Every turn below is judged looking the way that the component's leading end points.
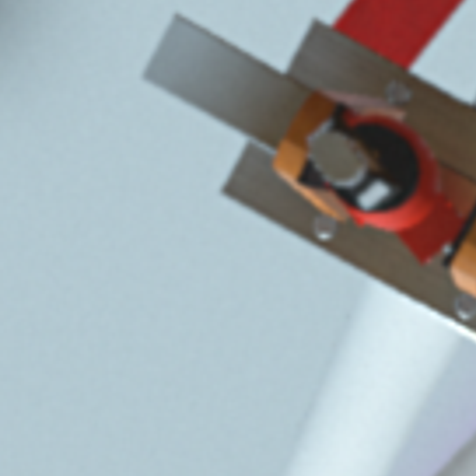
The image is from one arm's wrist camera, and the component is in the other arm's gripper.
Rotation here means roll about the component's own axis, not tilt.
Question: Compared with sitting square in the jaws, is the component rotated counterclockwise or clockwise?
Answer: Counterclockwise
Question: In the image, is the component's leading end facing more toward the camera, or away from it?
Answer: Toward
